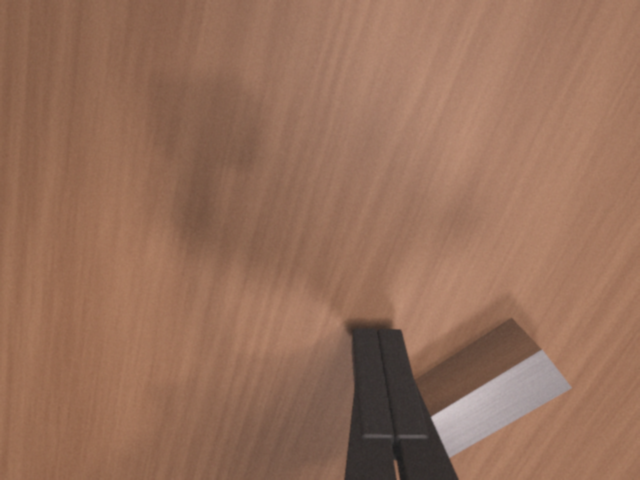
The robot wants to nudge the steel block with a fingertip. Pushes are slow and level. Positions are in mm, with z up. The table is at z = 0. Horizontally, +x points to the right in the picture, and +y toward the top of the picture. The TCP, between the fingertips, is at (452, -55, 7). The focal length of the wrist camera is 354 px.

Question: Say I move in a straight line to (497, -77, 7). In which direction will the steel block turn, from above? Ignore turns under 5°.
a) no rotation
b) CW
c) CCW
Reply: c

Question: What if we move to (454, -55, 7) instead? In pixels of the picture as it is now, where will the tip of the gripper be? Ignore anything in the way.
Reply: (383, 339)
